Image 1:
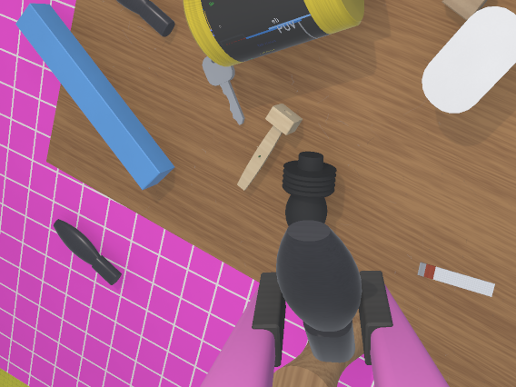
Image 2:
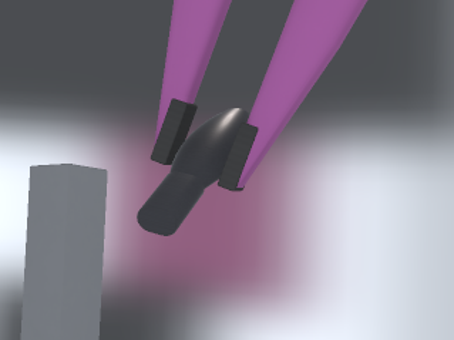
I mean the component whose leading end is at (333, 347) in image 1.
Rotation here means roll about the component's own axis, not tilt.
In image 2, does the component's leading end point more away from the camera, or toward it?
toward
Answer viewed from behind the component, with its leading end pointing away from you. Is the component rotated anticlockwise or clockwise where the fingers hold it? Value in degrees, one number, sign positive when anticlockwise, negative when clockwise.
-6
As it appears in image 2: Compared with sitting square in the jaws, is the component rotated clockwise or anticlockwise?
anticlockwise
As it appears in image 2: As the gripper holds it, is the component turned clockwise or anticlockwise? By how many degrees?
6° anticlockwise
